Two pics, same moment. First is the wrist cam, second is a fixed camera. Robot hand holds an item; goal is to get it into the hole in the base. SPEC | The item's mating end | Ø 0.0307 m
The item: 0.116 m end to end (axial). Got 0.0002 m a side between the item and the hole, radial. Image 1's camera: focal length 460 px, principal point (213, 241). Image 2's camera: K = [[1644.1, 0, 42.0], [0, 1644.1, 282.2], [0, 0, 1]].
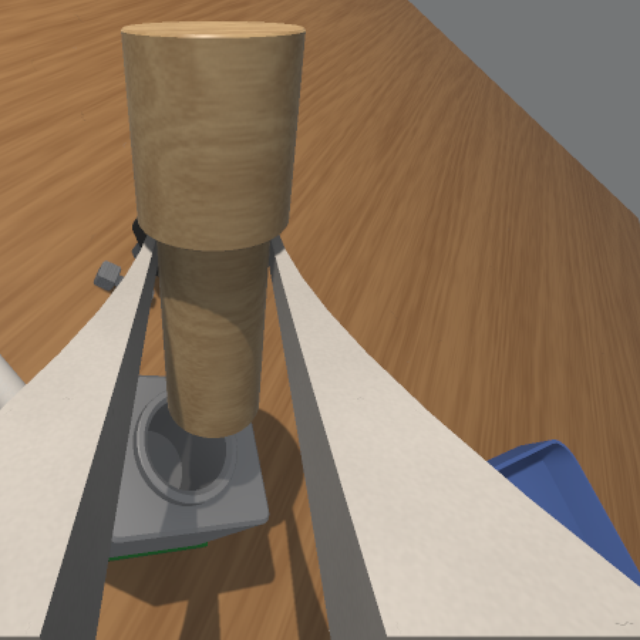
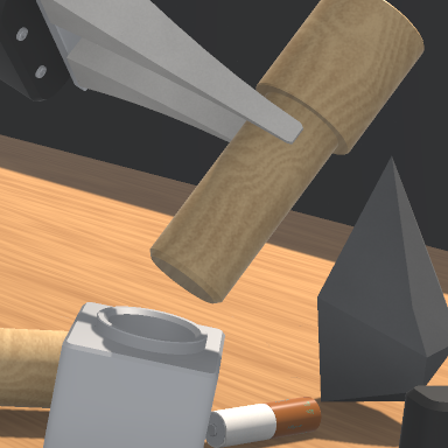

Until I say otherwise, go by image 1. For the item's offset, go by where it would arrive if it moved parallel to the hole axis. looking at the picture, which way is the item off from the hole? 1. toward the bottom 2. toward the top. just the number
2

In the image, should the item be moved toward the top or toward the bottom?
Bottom

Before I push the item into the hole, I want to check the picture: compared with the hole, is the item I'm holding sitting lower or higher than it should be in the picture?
higher

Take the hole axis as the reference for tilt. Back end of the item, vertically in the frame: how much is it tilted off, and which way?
33°, up

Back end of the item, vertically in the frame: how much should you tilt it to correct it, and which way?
33°, down

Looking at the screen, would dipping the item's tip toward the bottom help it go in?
No

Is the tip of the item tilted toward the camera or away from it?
away

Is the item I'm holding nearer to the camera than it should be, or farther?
It's farther than it should be.

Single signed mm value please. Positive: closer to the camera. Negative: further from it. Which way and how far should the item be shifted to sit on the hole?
4.6

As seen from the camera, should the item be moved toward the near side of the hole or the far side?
near
